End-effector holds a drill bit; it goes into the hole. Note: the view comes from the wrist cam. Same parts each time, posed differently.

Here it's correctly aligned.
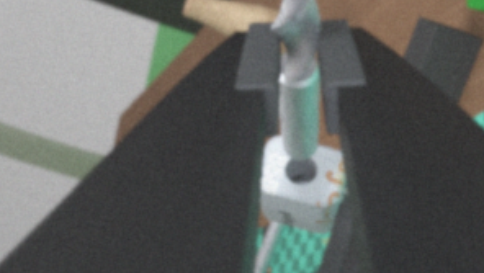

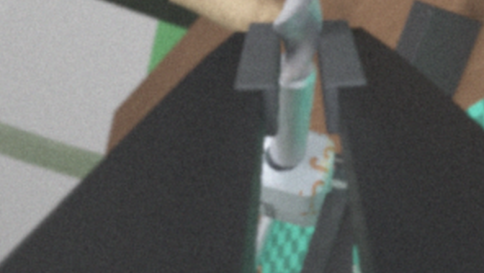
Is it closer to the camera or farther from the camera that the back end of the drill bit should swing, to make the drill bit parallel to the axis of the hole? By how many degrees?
Closer, 2.2°

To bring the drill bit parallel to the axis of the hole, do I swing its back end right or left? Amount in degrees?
Left, 3.6°
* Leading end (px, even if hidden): (287, 152)

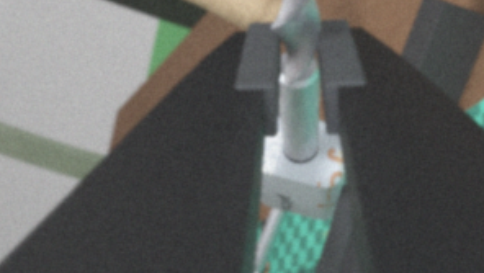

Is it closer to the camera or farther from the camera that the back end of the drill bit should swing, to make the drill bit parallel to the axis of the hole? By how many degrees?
Closer, 0.1°

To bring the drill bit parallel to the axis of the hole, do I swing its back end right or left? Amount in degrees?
0.0°
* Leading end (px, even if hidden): (300, 145)

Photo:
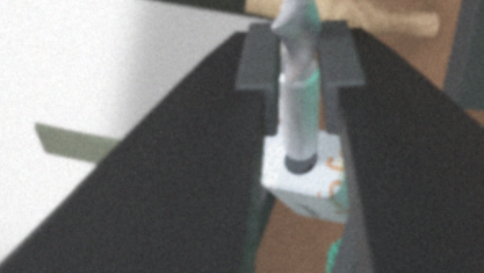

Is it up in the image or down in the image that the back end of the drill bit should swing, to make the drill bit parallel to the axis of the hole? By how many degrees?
Down, 0.8°

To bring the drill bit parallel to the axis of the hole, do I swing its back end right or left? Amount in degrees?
Left, 15.6°
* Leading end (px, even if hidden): (300, 145)

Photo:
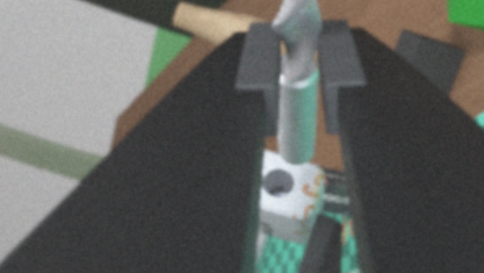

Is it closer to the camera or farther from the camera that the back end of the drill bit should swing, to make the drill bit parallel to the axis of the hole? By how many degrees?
Closer, 1.8°

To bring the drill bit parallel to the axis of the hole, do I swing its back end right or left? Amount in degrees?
Left, 1.1°
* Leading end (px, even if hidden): (296, 150)

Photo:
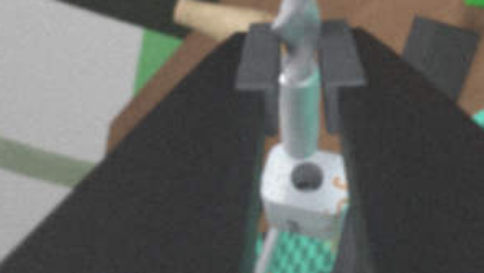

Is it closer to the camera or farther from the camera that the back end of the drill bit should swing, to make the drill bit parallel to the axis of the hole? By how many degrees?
0.0°

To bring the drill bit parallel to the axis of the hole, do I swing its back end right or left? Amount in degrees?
0.0°
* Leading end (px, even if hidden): (300, 145)

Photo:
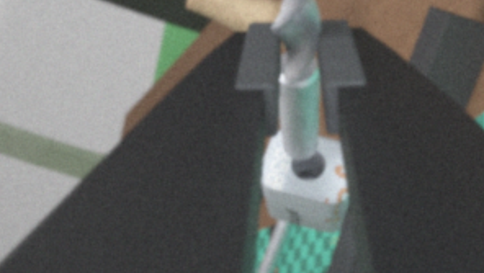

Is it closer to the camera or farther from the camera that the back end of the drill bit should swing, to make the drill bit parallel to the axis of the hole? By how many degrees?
0.0°

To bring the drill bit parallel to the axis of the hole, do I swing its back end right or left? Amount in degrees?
Left, 0.7°
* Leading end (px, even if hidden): (300, 145)

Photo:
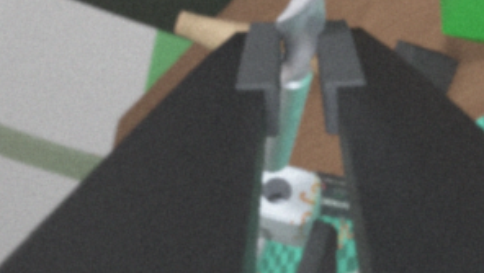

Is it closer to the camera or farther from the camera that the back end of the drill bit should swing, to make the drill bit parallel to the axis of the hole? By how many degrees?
Closer, 3.6°

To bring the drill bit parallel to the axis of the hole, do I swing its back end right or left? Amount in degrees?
Left, 8.6°
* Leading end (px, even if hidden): (271, 158)
